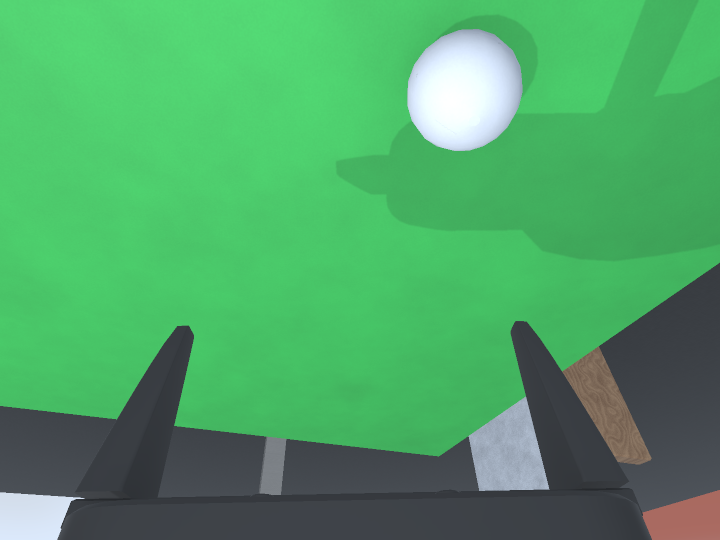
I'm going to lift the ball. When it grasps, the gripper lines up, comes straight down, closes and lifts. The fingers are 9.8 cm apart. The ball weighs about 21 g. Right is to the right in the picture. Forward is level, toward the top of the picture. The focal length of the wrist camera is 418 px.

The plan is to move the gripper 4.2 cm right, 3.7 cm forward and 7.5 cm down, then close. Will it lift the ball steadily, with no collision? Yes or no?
Yes

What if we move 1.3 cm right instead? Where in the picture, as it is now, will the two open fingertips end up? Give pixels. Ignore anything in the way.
(233, 329) and (553, 325)

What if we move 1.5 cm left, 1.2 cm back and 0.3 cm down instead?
(159, 344) and (457, 340)
